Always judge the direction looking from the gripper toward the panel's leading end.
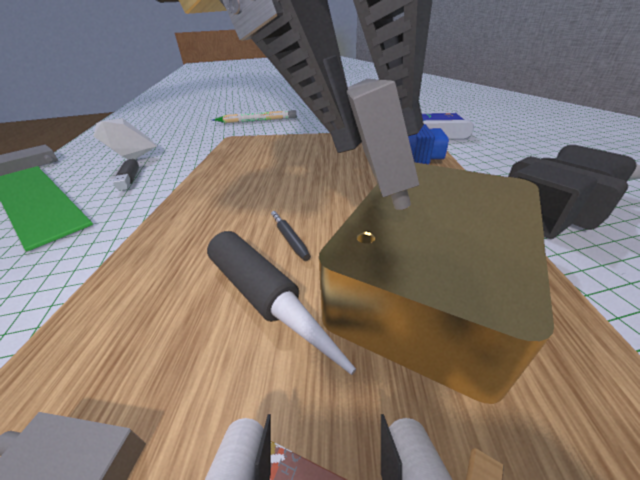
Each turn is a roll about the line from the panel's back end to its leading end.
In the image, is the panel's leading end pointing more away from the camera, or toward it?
away
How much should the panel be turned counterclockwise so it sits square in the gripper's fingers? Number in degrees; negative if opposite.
-29
